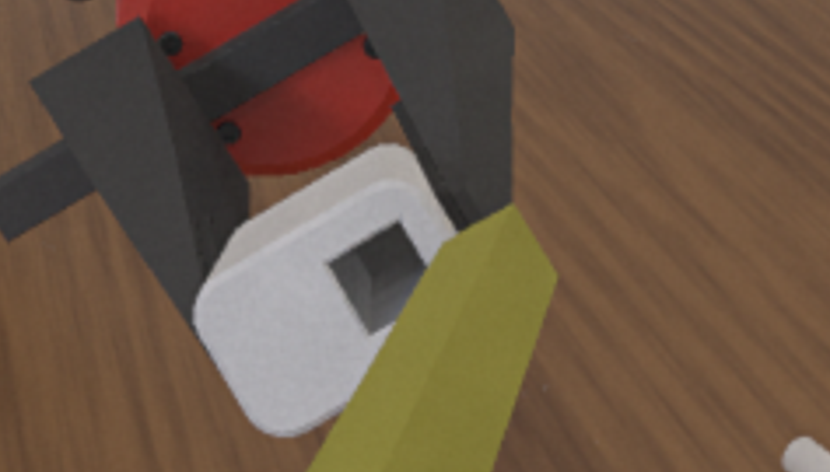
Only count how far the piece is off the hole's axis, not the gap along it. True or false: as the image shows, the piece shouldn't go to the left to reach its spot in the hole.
False
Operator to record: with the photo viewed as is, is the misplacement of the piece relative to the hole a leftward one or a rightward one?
Rightward
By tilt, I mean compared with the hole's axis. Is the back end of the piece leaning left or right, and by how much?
Left, 13°
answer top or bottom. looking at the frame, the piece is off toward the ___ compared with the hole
top
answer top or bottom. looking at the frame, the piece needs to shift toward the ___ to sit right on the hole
bottom
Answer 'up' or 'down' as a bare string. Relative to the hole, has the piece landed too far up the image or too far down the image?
up
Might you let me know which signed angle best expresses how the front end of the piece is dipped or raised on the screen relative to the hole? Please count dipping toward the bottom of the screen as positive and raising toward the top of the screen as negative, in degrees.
-9°
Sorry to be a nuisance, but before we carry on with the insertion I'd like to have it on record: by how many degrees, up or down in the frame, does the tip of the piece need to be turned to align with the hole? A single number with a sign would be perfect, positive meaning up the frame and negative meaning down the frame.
-9°
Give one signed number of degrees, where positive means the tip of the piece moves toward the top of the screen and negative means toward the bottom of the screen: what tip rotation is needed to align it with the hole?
-9
